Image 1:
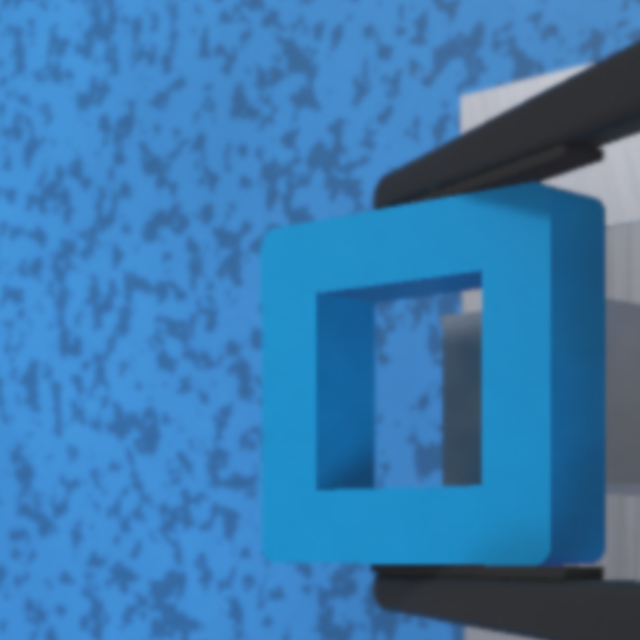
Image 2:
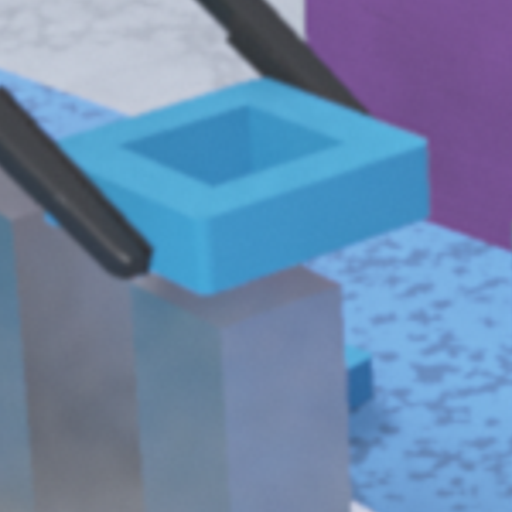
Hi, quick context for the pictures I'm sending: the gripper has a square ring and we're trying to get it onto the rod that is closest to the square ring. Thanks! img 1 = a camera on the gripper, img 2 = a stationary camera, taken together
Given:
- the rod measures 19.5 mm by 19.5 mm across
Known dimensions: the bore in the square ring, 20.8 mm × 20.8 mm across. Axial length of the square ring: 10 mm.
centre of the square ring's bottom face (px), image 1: [454, 391]
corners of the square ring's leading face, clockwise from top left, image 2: [40, 220], [264, 147], [436, 217], [205, 298]
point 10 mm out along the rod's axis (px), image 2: [231, 211]
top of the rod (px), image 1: [514, 395]
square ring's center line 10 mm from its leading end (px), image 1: [395, 385]
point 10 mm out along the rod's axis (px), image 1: [457, 390]
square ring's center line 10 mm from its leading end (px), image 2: [231, 145]
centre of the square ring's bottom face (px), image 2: [236, 218]
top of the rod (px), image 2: [235, 282]
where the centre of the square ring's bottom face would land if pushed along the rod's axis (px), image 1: [507, 396]
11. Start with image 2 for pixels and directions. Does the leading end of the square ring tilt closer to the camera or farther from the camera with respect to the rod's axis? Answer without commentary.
closer
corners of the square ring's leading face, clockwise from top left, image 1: [321, 241], [607, 194], [607, 564], [321, 561]
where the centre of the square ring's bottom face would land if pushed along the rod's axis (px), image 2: [240, 285]
